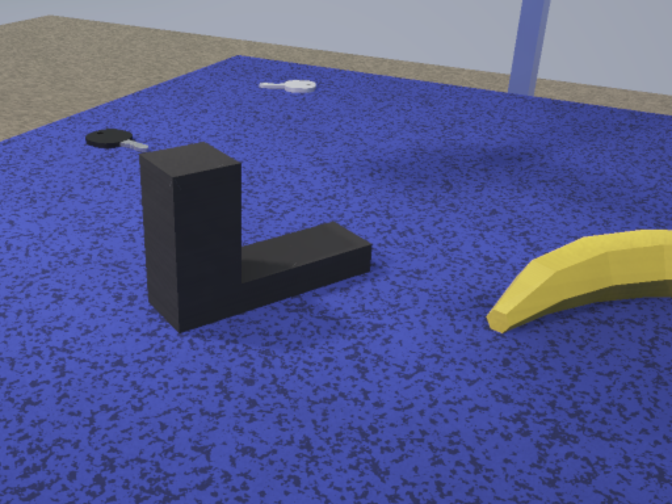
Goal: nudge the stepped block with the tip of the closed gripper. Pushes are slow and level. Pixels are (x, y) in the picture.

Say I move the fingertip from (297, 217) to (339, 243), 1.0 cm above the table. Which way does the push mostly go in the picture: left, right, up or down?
right

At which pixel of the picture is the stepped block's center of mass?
(228, 246)

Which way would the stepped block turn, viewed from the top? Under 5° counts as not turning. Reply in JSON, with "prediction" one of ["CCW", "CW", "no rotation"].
{"prediction": "CW"}
